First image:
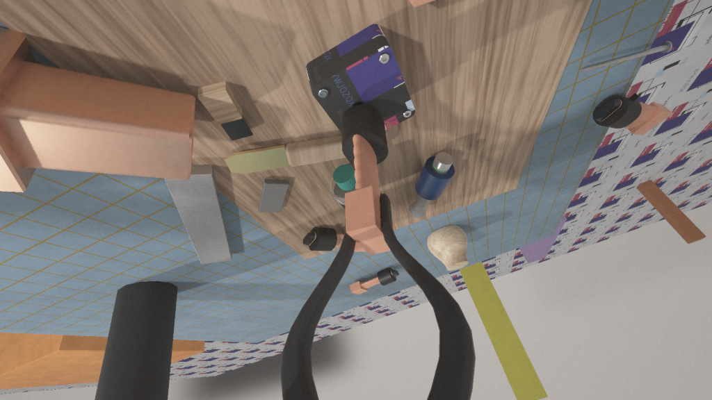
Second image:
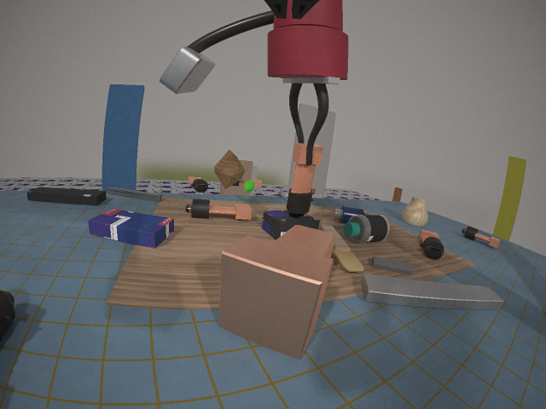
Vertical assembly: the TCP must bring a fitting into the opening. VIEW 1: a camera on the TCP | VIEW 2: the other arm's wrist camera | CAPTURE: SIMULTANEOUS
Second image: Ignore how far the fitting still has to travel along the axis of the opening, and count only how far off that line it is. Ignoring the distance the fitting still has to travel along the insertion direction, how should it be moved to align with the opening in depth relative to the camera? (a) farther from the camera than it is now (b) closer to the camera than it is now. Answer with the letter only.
a
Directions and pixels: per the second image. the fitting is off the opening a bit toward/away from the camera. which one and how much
toward, 3.8 mm
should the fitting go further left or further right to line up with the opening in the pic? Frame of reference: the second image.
further right
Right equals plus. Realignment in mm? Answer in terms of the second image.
5.9 mm
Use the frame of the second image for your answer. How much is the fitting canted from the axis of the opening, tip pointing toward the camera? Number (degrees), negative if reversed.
-11
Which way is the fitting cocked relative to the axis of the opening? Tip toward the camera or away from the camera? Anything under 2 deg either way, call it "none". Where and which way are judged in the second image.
Away
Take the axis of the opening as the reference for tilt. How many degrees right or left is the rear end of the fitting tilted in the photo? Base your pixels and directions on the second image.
2° right.
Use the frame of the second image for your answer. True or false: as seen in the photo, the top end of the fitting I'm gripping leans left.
False
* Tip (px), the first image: (362, 113)
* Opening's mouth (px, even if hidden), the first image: (365, 118)
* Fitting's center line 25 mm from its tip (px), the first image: (364, 143)
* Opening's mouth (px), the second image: (301, 217)
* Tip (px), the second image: (296, 215)
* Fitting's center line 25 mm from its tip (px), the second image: (300, 196)
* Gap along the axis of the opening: 2.2 mm
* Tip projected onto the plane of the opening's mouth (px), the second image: (296, 217)
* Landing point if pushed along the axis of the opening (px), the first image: (361, 111)
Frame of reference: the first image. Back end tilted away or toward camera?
toward
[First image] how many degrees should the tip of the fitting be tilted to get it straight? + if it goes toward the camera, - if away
+3°
